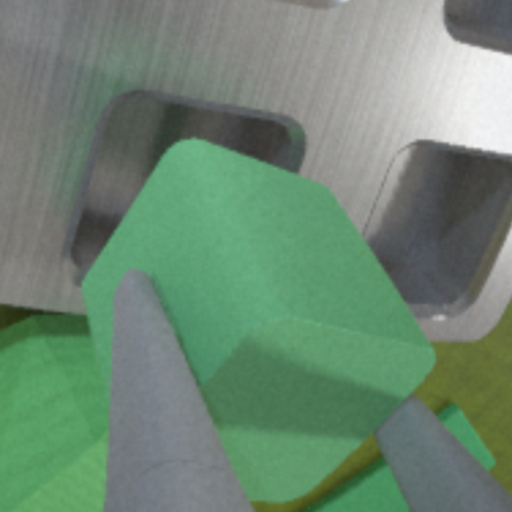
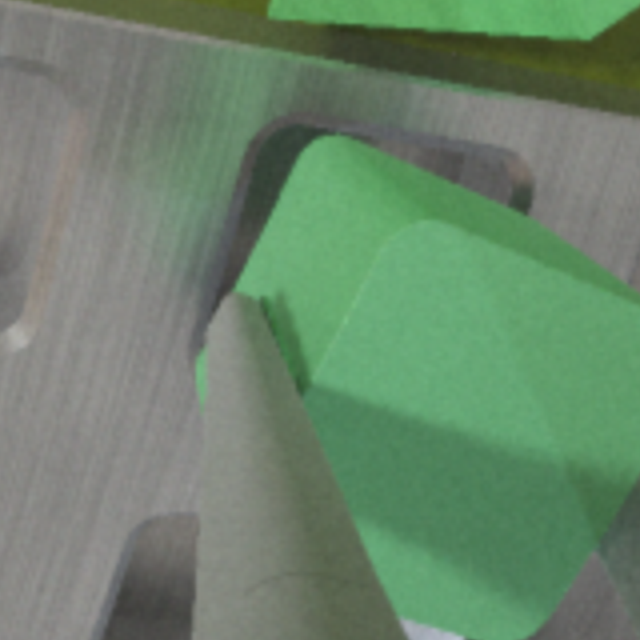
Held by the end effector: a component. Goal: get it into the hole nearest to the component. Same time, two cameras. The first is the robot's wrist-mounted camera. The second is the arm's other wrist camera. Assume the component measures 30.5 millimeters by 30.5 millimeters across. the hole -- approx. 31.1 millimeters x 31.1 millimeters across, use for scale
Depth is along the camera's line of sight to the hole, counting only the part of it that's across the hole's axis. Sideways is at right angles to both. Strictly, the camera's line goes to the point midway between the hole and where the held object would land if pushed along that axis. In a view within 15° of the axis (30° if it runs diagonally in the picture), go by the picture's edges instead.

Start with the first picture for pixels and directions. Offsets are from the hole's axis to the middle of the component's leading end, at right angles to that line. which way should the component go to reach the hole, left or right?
left
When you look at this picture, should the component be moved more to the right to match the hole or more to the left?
left
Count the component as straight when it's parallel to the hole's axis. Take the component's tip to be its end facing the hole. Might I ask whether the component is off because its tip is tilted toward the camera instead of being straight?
Yes
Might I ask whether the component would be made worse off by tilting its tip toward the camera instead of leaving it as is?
Yes
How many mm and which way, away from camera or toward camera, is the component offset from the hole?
1.5 mm away from the camera.
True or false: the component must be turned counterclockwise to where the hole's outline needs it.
True
